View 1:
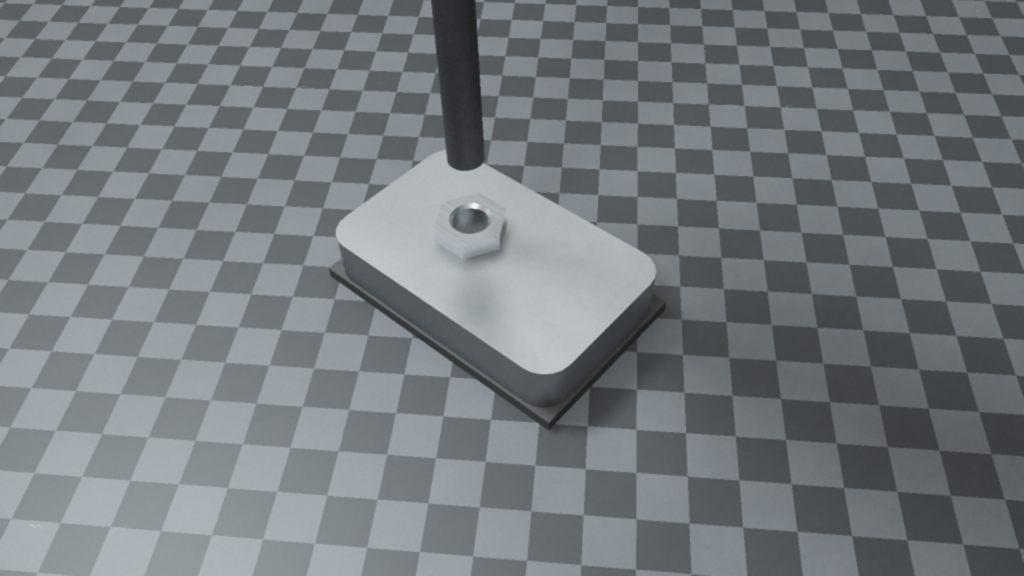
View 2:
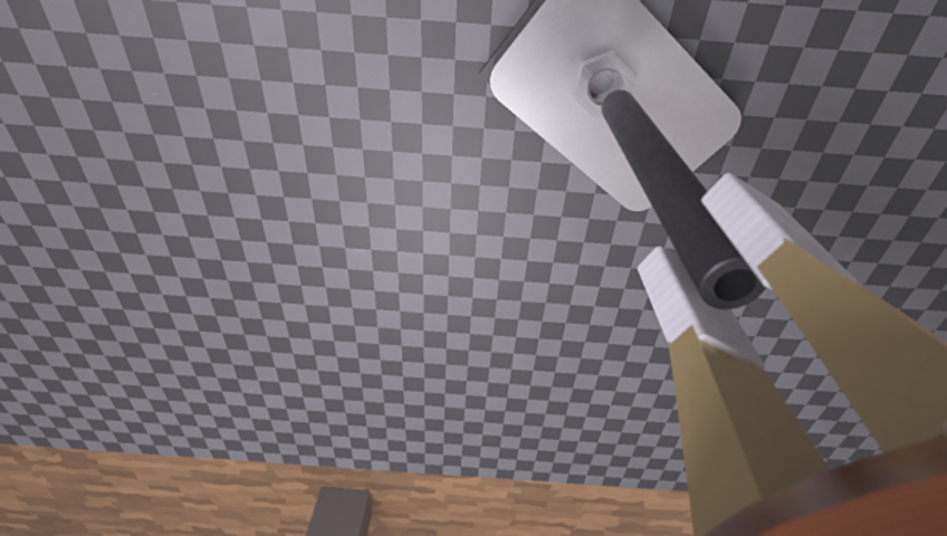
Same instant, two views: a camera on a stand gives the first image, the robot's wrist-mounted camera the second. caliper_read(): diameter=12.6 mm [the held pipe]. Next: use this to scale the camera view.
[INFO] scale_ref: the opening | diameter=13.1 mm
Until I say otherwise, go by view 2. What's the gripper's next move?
It's lined up and straight, so push it straight in.
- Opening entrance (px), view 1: (470, 218)
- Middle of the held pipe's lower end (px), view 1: (465, 158)
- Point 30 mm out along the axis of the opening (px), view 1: (465, 152)
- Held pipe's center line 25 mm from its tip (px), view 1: (460, 96)
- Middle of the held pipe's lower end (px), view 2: (618, 106)
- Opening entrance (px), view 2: (605, 87)
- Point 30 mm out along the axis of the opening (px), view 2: (619, 108)
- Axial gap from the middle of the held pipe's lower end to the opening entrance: 27 mm
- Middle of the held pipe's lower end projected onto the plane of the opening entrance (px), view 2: (605, 87)
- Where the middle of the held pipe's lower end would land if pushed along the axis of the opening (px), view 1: (470, 218)
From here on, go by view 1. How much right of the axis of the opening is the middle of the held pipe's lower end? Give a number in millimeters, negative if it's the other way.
0
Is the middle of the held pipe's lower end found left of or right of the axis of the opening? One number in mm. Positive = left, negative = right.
0
